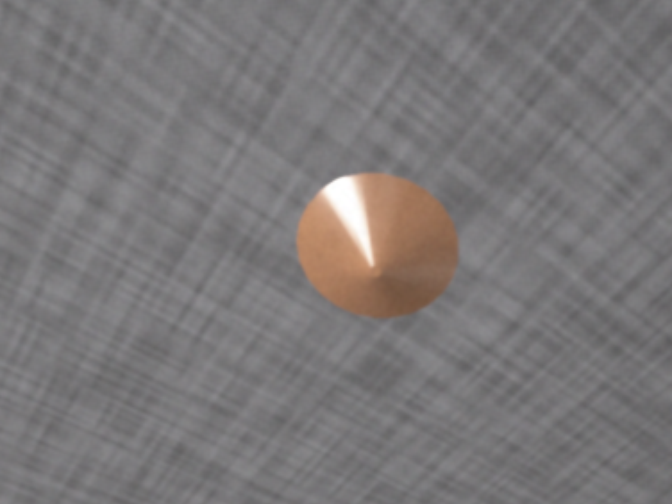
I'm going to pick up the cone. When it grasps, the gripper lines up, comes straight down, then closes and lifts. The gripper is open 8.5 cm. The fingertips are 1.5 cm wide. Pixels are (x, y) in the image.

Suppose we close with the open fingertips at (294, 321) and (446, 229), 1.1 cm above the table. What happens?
It slips out of the fingers as they lift.
